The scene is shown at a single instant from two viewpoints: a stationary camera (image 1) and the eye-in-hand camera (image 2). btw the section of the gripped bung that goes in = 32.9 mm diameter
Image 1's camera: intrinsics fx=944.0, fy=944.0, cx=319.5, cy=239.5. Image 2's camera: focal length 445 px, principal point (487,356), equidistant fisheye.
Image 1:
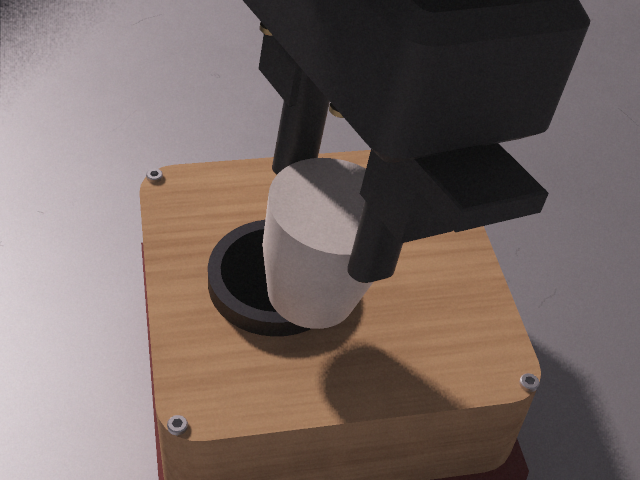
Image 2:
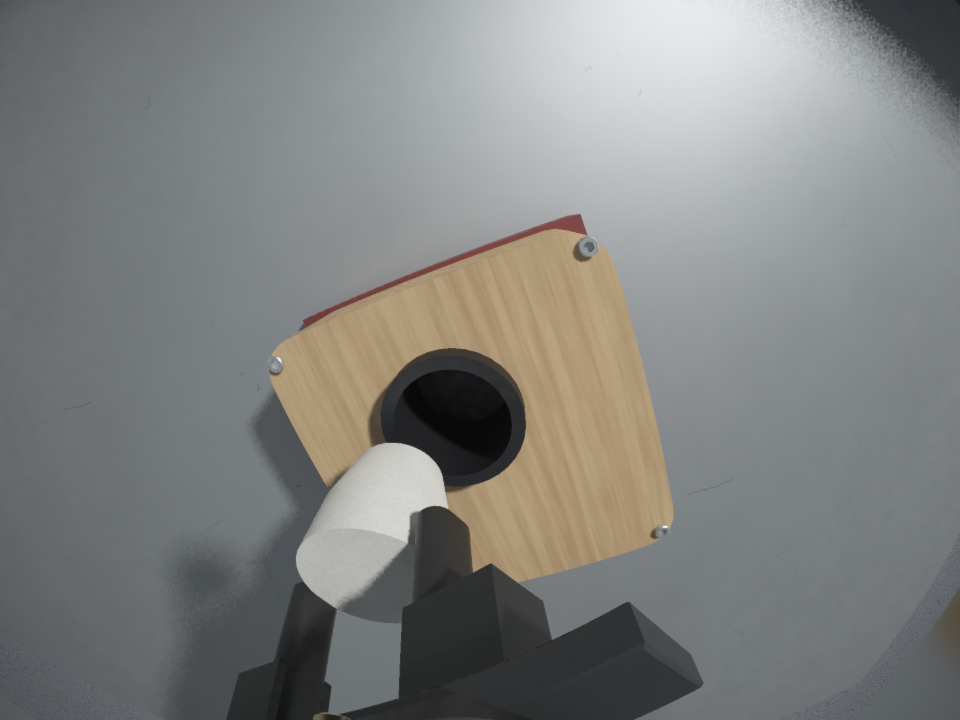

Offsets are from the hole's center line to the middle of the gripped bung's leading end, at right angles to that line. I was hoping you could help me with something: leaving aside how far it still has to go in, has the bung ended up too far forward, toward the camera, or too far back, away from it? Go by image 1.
forward
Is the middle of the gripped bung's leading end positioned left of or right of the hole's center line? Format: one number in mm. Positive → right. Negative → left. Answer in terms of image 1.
+11
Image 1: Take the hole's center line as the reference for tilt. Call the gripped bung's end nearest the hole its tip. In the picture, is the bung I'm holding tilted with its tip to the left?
Yes
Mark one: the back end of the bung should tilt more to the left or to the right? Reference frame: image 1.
left
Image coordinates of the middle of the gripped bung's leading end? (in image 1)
(311,293)
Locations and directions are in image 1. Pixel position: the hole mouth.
(276,268)
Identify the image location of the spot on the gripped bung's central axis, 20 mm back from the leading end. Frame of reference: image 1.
(323,246)
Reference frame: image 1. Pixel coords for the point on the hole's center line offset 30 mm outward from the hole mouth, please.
(279,198)
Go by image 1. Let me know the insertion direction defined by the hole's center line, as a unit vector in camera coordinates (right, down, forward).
[-0.06, 0.68, 0.73]
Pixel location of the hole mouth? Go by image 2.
(452,425)
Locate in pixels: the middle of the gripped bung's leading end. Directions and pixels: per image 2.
(398,479)
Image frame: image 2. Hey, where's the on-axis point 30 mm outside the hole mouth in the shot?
(436,486)
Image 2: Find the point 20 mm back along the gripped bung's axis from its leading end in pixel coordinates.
(384,530)
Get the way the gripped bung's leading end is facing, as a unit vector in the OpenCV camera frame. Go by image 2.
[0.02, -0.41, 0.91]
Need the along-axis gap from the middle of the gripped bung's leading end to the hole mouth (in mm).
9
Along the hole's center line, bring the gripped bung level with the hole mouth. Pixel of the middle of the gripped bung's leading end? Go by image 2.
(405,463)
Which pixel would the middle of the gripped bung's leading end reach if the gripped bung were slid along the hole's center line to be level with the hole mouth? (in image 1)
(309,312)
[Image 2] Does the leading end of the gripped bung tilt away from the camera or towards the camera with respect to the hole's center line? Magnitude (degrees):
5.5 degrees towards
